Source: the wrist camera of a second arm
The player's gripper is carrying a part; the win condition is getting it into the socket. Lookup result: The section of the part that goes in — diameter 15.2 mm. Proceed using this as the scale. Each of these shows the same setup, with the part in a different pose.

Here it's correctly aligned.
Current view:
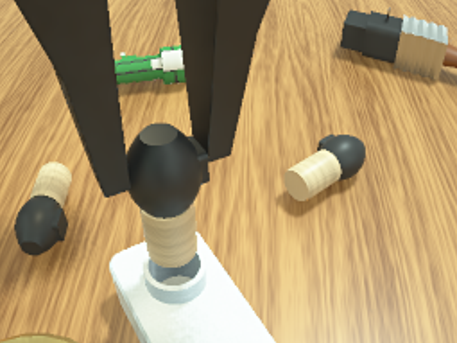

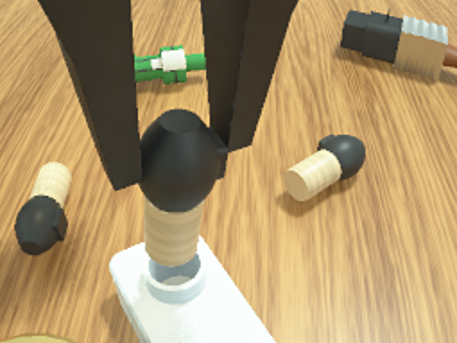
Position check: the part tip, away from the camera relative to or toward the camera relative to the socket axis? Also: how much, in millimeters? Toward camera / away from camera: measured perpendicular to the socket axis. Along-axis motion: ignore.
5 mm toward
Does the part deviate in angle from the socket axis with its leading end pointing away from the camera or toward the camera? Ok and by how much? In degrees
1° away
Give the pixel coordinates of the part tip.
[170, 245]
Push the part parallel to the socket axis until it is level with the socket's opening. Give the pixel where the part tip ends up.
[174, 278]

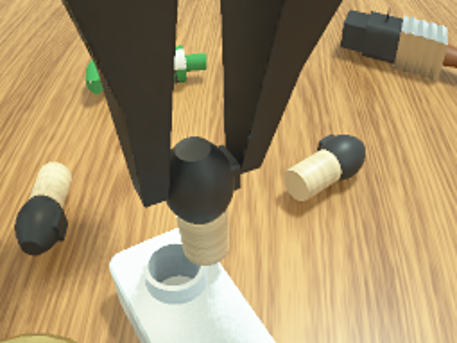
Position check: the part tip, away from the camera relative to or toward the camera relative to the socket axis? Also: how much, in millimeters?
5 mm away
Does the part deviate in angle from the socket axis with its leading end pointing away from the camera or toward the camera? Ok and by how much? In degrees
4° away
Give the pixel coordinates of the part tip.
[206, 246]
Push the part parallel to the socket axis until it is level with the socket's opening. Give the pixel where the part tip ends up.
[206, 248]

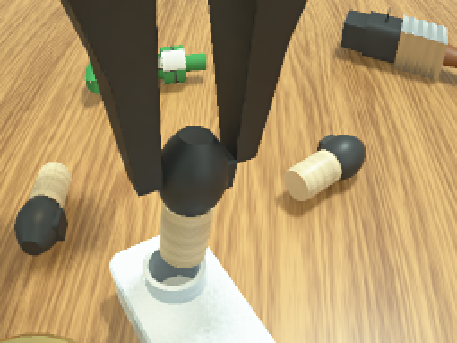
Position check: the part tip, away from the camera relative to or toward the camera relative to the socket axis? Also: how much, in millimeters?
3 mm away
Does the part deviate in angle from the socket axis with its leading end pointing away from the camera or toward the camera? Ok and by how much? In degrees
3° toward
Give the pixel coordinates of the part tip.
[182, 250]
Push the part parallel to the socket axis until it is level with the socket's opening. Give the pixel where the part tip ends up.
[183, 255]

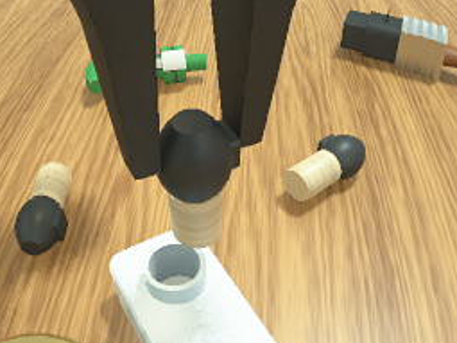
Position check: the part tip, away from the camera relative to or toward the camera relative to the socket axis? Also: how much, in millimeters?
3 mm away
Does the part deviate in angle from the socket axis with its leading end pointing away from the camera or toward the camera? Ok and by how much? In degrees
7° away
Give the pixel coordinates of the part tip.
[197, 228]
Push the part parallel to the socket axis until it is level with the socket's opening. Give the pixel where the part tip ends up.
[198, 253]

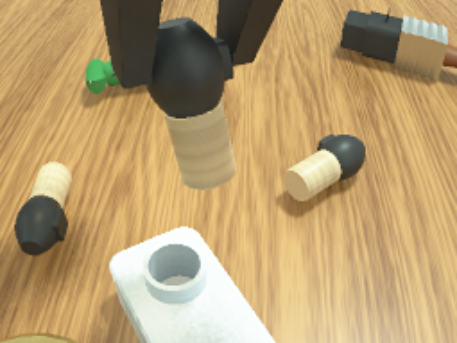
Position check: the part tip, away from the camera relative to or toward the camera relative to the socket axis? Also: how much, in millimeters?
6 mm away
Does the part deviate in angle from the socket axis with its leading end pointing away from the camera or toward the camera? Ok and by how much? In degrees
12° toward
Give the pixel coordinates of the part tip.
[209, 175]
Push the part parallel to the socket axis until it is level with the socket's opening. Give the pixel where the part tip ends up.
[211, 247]
